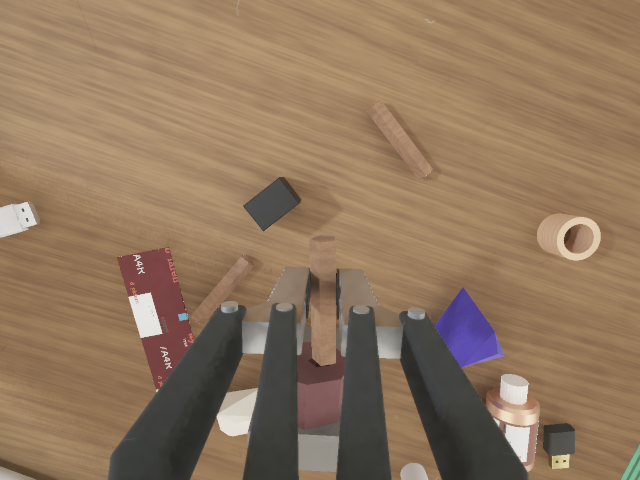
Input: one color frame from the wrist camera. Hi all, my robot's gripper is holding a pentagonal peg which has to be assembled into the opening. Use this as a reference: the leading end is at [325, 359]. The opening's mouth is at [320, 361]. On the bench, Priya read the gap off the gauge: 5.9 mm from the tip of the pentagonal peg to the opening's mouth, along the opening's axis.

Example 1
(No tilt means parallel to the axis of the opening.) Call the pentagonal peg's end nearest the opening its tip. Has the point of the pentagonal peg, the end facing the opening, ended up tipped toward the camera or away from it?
Away from it
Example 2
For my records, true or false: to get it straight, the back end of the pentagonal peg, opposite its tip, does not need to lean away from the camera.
False
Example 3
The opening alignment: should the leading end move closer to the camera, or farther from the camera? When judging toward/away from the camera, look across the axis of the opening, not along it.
Farther
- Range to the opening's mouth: 17.2 cm
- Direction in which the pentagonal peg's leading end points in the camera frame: [0.01, 0.95, 0.30]
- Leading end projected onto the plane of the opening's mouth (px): [324, 372]
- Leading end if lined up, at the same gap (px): [321, 348]
